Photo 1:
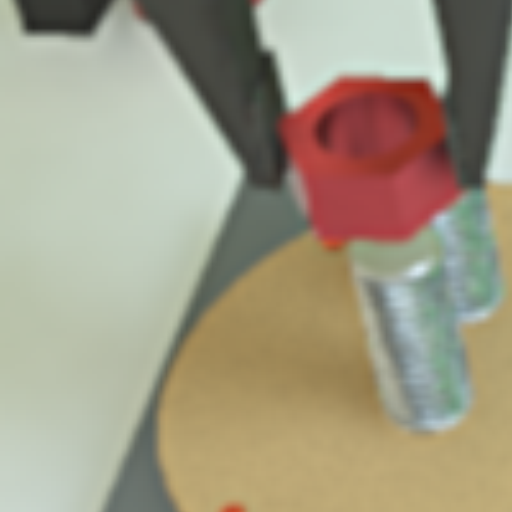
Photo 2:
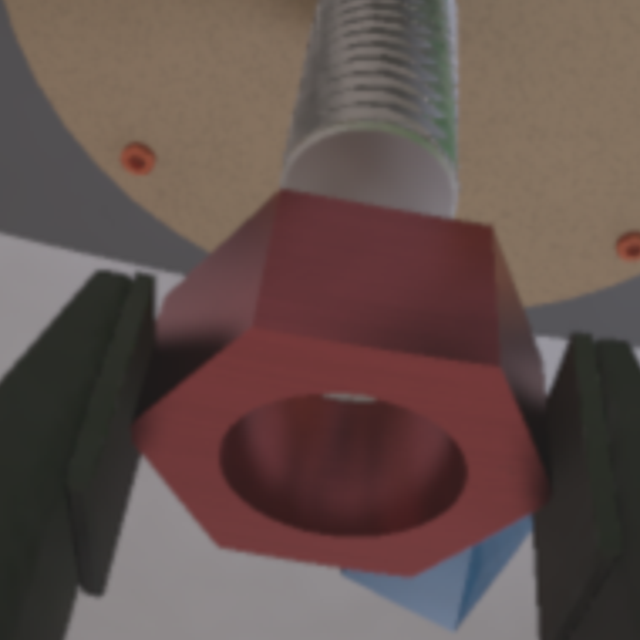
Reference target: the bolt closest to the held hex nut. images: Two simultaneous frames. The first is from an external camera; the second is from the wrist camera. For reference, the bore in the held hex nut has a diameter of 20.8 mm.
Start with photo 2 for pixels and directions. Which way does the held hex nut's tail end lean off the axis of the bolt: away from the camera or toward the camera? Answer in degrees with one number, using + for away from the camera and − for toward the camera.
0

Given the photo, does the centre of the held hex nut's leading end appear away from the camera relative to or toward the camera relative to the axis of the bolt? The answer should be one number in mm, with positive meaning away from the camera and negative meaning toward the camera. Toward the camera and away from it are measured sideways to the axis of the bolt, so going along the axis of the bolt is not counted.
+2.6

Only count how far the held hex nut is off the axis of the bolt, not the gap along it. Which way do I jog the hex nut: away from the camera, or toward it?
toward
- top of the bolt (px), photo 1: (395, 247)
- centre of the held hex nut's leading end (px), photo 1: (380, 190)
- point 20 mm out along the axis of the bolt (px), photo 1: (379, 172)
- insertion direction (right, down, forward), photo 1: [0.07, 0.74, 0.67]
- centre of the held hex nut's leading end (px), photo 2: (355, 330)
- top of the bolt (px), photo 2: (368, 198)
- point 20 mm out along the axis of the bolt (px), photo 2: (355, 332)
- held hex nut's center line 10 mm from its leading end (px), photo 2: (348, 410)
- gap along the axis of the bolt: 17.3 mm
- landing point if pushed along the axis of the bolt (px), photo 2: (366, 216)
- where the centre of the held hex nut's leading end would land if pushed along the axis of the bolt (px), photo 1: (394, 255)
